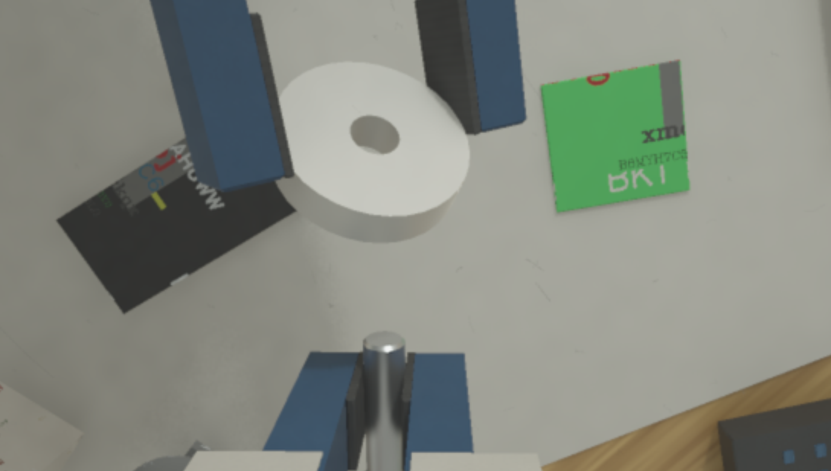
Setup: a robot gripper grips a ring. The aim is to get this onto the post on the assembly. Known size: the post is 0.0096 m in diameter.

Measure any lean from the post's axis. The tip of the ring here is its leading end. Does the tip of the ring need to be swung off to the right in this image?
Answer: Yes.
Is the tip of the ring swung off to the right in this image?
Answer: No.
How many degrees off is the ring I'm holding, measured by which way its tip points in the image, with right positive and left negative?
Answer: -13°
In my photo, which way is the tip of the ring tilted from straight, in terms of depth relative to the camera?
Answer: Away from the camera
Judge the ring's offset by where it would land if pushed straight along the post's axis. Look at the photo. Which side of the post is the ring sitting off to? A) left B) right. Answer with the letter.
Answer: A
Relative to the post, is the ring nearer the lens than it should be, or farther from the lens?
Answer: Farther
